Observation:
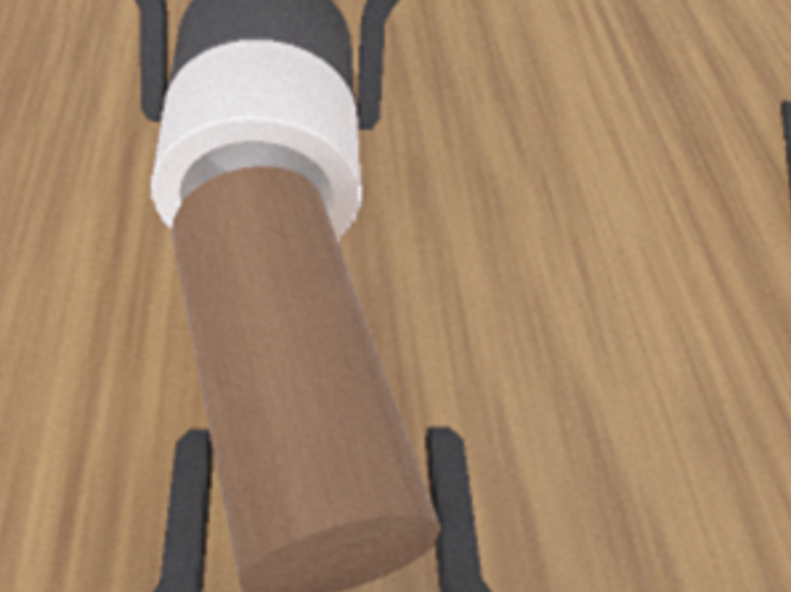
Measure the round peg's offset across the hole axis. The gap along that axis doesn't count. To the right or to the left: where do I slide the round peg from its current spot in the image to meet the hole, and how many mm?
To the right, 1 mm

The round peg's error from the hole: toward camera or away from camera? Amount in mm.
Toward camera, 8 mm.

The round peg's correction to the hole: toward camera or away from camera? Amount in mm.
Away from camera, 8 mm.

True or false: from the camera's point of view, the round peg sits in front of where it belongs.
True

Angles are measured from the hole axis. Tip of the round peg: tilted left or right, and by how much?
Left by 14°

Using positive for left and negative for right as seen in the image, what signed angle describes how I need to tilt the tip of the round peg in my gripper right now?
-14°

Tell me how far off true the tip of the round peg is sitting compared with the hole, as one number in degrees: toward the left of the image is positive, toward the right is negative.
14°
